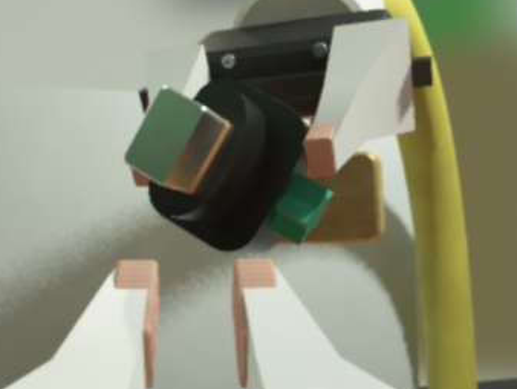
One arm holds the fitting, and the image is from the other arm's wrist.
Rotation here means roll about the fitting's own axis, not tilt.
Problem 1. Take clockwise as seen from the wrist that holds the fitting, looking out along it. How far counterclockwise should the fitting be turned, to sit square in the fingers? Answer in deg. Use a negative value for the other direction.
-32

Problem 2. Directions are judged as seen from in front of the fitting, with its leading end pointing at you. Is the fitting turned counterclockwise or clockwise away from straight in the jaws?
clockwise

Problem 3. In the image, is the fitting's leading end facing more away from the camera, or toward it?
toward

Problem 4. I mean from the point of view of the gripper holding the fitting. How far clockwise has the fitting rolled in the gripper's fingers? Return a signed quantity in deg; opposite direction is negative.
-32

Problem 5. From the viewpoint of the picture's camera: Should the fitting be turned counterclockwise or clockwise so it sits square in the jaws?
counterclockwise
